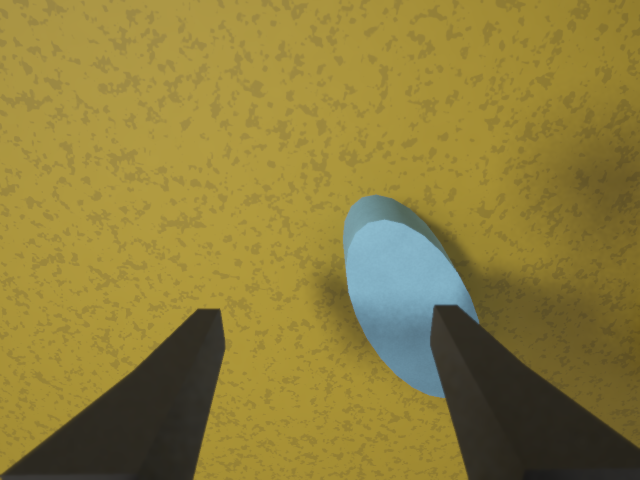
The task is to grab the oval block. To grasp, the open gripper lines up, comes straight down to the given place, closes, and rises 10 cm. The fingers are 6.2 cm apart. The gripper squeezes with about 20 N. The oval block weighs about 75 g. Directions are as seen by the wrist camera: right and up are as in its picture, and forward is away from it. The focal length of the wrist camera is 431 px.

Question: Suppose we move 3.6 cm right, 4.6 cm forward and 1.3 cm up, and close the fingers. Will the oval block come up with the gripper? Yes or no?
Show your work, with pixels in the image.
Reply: Open fingertips: (337, 271) and (491, 269)
Their height above the table: 1.5 cm
Way in: clear.
The fingers overlap it by 1.2 cm from their tips.
Width at the pads: 4.8 cm
Once gripped, the pads press on it about 10° from head-on.
Weight: about 75 g
Center of mass: (411, 299), 1.6 cm horizontally from the middle of where it's gripped
The pads can hold that.
Answer: Yes
